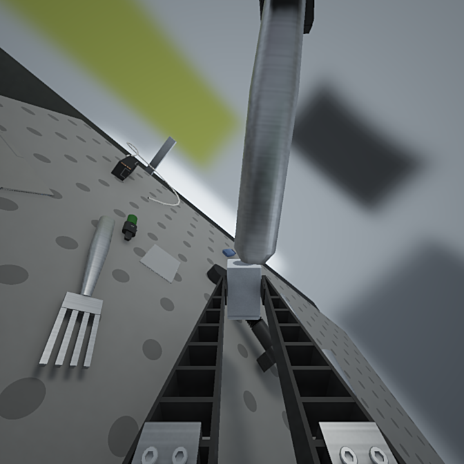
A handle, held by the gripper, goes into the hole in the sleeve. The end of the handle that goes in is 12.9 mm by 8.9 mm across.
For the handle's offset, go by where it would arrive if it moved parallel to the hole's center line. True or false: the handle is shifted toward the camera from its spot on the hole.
True
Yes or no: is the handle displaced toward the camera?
Yes
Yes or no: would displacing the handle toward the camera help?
No
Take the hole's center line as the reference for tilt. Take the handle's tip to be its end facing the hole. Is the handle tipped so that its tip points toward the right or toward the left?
Its tip points toward the left.
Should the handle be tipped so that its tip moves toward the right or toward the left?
Its tip should move toward the right.
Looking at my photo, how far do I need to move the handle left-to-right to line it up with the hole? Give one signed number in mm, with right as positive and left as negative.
-4.1 mm
